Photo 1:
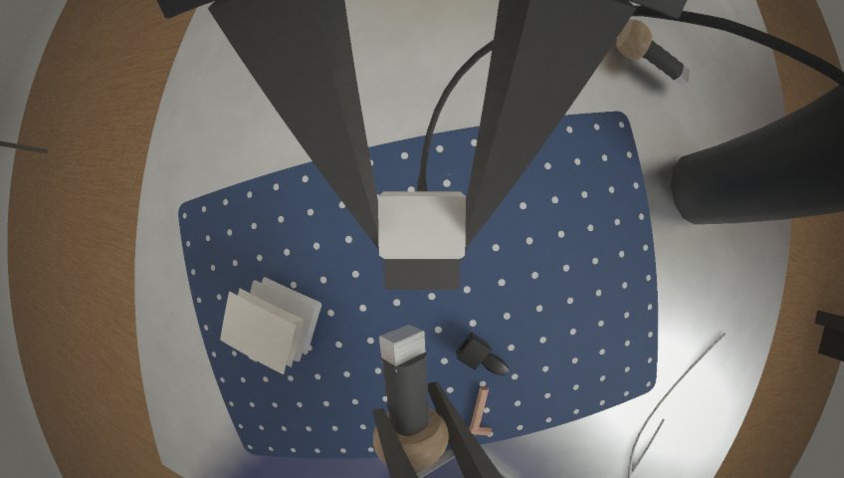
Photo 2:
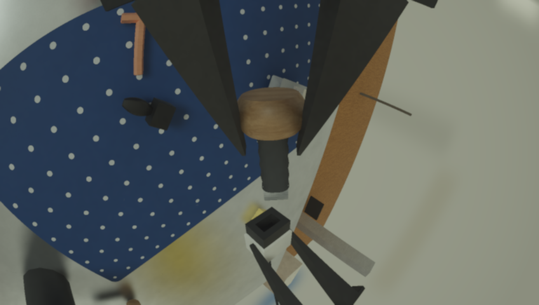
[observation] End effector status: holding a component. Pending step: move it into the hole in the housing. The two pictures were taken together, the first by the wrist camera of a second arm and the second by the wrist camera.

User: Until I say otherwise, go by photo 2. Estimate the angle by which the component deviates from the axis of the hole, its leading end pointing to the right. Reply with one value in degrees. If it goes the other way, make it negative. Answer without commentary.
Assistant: 3
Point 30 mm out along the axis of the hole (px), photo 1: (422, 342)
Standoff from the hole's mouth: 25 mm
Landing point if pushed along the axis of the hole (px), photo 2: (275, 216)
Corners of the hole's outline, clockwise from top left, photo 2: (255, 224), (271, 213), (280, 220), (264, 232)
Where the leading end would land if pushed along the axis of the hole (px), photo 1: (400, 281)
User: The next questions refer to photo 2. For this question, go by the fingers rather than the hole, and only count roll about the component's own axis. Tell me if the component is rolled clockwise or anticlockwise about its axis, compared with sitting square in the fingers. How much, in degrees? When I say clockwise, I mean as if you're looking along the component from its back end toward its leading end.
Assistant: 0 degrees
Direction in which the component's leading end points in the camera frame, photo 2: [0.06, 0.86, 0.51]
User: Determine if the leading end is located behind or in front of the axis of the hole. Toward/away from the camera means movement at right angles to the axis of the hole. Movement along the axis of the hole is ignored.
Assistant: Behind
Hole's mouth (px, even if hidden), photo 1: (422, 281)
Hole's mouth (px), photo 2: (268, 222)
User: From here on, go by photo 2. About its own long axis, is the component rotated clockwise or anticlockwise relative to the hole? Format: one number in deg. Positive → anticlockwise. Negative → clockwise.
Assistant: -43
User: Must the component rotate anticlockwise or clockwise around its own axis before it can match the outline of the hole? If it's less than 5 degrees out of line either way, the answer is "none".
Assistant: Anticlockwise
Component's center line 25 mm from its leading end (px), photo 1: (405, 377)
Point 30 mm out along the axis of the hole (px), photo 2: (267, 196)
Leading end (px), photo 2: (276, 195)
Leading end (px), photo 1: (401, 333)
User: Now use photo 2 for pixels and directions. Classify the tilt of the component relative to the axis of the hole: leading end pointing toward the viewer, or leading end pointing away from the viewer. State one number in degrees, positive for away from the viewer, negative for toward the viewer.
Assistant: 1
